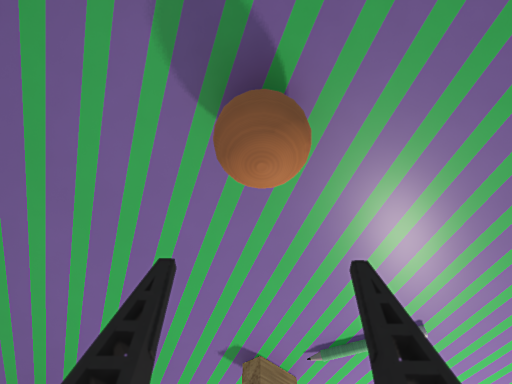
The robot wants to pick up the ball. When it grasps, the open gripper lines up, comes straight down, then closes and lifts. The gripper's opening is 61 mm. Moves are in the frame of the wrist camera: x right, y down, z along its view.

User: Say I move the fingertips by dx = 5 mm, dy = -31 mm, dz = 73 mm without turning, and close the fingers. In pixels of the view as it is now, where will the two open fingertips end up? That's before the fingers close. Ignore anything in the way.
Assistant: [214, 181] and [325, 182]

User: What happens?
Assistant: A finger catches its edge, and pushes it aside.
